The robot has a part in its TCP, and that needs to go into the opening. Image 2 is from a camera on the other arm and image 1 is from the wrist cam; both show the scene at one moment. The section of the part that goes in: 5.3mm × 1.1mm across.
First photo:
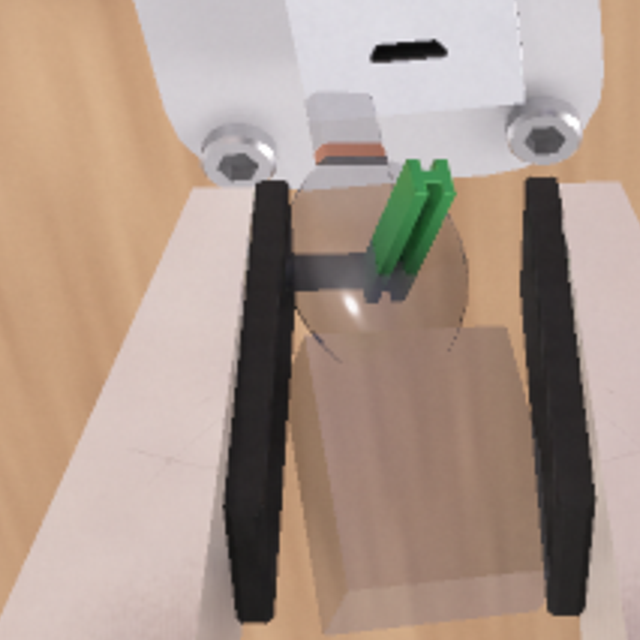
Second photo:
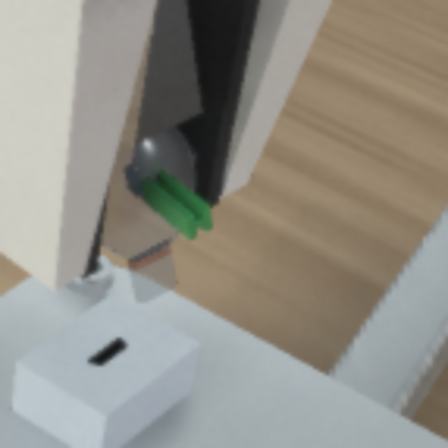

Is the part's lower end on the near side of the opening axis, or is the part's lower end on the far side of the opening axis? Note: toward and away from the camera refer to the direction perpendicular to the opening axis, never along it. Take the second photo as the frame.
far side
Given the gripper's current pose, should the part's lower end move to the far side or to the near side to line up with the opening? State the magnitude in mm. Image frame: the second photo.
near side, 2.7 mm
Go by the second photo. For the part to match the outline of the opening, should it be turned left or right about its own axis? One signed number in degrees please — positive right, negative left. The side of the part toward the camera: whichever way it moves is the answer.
+21
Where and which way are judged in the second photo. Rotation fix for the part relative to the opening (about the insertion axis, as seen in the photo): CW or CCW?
CCW
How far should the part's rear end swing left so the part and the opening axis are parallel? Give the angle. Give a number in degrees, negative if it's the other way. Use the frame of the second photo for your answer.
-16
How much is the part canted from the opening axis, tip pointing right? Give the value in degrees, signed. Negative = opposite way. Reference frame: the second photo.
+16
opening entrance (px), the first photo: [407, 51]
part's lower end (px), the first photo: [340, 96]
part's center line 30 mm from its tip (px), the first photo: [423, 489]
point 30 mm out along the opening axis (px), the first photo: [404, 368]
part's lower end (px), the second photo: [158, 292]
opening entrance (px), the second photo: [108, 352]
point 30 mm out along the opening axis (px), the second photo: [142, 116]
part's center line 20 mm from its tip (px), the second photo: [130, 137]
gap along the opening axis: 7.1 mm
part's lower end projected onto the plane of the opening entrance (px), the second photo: [149, 342]
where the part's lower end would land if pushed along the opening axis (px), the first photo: [344, 34]
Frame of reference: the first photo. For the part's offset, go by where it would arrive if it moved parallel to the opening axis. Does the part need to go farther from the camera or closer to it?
Farther from the camera, by 1.5 mm.
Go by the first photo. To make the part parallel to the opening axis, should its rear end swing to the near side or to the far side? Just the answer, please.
near side
